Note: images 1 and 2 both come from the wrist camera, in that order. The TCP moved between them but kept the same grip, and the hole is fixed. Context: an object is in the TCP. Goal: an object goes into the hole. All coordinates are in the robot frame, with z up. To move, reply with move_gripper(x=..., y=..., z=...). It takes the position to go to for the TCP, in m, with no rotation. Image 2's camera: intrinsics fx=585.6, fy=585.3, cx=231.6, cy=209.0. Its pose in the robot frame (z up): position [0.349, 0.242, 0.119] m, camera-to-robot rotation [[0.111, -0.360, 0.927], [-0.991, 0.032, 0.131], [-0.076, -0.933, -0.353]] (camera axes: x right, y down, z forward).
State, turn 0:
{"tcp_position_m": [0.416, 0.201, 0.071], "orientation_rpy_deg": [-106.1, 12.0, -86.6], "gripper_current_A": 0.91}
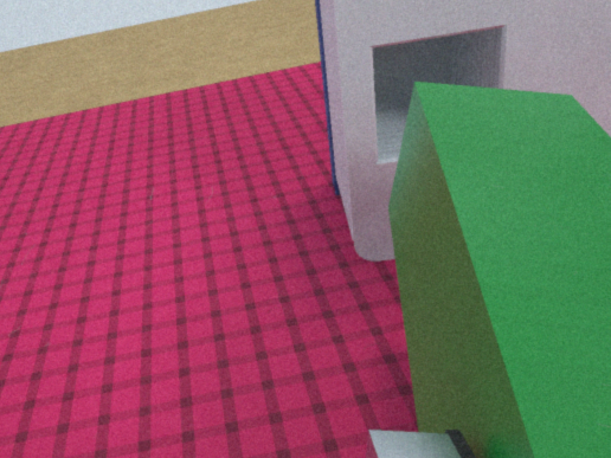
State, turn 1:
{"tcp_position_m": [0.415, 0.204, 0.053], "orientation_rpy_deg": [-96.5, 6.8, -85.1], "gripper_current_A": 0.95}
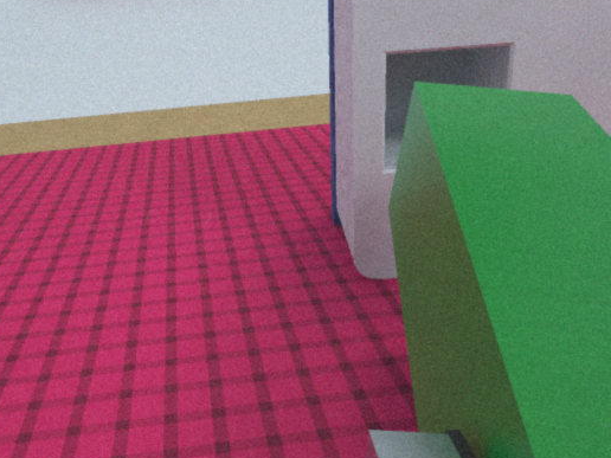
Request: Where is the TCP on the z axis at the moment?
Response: 0.053
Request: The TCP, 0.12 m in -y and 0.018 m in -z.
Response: move_gripper(x=0.415, y=0.084, z=0.035)
